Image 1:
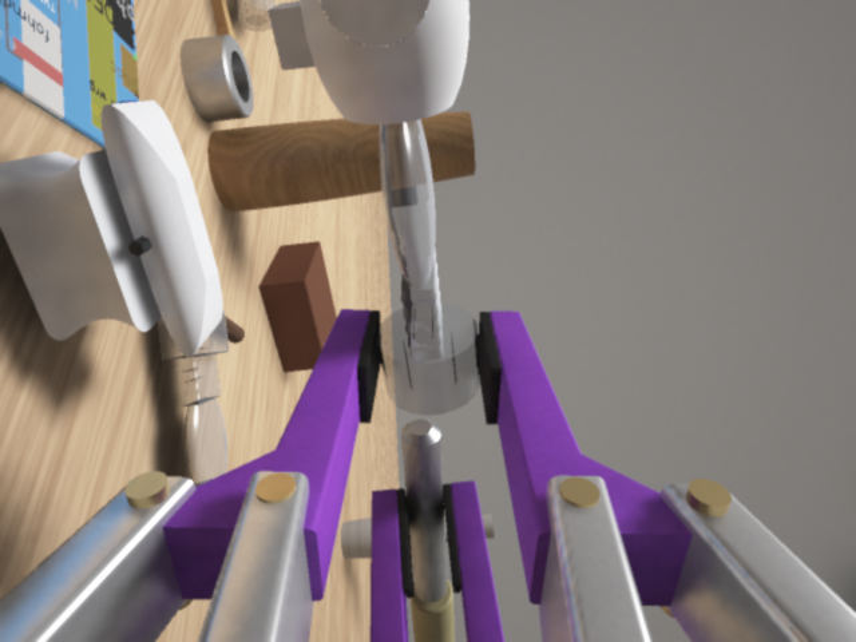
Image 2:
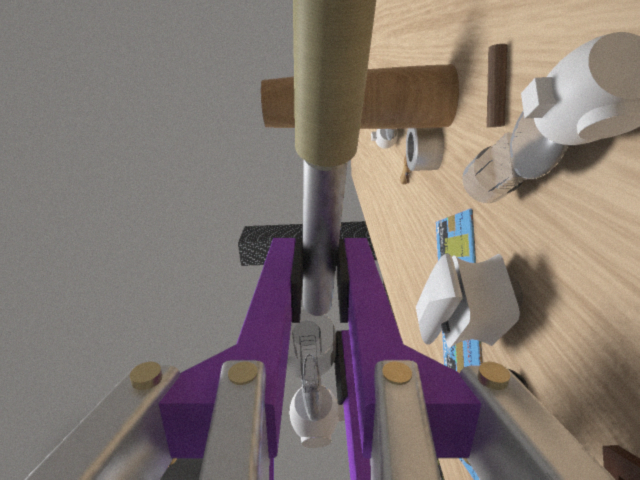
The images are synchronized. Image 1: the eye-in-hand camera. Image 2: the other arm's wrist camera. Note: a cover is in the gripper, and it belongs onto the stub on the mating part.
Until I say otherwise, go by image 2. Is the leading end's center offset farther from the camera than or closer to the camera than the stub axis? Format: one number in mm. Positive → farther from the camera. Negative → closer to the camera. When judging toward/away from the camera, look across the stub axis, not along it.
-2.4
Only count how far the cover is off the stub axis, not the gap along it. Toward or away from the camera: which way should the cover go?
Away from the camera
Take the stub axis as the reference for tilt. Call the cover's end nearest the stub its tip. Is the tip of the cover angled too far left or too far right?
Too far left
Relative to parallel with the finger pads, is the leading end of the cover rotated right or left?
Left
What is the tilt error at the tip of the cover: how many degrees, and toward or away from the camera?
5° away from the camera
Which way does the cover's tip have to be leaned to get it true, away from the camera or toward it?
Toward
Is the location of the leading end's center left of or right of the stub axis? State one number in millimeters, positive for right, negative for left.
-3.4
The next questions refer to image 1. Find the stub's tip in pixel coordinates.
[420, 427]
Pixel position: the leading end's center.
[433, 381]
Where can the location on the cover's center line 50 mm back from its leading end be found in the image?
[404, 161]
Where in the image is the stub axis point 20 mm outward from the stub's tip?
[415, 358]
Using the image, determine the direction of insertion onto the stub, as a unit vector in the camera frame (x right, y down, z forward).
[0.04, 0.86, 0.51]
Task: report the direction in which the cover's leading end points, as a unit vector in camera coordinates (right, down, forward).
[0.10, 0.80, 0.59]
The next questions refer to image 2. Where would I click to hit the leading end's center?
[306, 332]
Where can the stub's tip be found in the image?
[317, 306]
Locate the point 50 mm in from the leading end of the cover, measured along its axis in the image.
[312, 393]
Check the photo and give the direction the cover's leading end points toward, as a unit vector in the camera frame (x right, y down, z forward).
[-0.03, -0.70, -0.71]
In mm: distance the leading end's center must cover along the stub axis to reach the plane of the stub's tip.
15.1 mm
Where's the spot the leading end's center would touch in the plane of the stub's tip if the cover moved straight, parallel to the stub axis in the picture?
[306, 312]
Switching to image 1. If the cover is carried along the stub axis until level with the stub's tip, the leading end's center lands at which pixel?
[435, 432]
